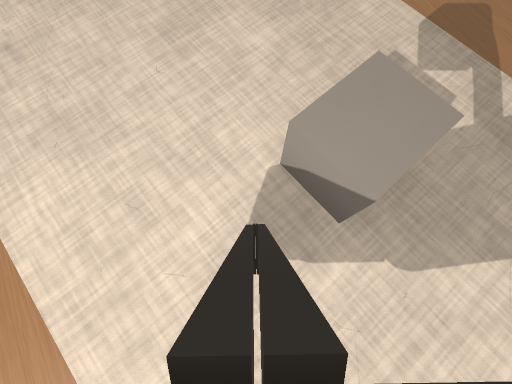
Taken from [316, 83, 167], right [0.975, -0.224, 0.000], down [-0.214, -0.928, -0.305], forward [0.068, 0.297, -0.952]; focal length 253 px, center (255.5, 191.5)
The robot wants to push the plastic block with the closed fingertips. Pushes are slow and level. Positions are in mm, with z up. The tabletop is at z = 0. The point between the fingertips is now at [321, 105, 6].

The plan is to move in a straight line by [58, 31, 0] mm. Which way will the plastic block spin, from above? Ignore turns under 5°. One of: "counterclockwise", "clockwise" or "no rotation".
no rotation

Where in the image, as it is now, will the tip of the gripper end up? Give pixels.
[328, 172]

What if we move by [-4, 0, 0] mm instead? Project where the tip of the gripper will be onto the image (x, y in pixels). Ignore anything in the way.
[249, 237]

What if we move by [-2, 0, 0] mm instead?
[252, 236]
